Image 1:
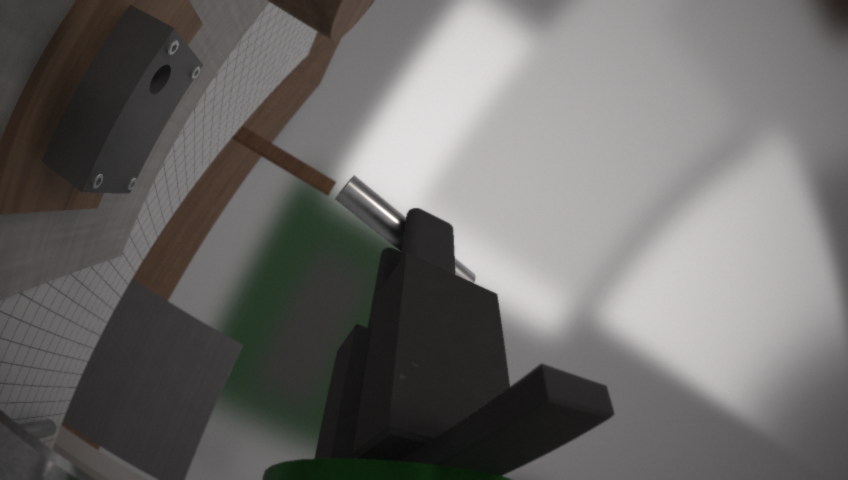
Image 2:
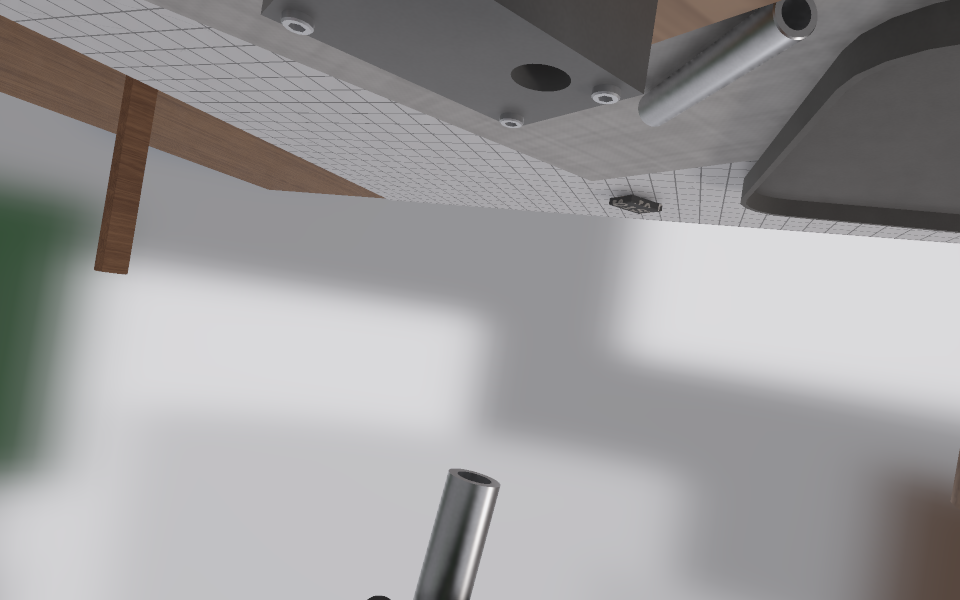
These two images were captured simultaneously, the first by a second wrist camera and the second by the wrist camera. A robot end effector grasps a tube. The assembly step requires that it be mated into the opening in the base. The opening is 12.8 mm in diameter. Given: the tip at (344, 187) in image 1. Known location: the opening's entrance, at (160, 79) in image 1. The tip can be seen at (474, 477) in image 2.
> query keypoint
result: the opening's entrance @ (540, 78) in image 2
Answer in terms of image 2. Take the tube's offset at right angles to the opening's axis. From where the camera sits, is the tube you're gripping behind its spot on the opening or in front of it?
Behind
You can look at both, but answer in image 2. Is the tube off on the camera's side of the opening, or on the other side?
the other side
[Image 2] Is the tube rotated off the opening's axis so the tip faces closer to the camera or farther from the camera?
farther
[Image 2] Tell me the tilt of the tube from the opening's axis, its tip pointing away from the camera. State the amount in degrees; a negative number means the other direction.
4
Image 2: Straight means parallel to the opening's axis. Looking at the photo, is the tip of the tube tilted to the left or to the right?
To the right.
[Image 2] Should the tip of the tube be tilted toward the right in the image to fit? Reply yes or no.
no
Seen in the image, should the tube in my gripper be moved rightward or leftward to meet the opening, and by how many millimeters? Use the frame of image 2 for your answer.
Rightward, 1.1 mm
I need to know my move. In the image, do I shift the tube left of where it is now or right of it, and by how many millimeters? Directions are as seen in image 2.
Right of it, 1.1 mm
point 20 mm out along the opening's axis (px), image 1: (198, 101)
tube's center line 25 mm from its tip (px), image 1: (395, 228)
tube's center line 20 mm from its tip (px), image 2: (449, 571)
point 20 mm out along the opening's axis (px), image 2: (526, 171)
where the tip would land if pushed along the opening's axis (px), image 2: (534, 83)
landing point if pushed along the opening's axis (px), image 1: (164, 79)
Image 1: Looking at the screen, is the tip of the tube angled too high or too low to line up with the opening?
Too high
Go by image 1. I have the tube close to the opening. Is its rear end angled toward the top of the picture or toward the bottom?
Bottom
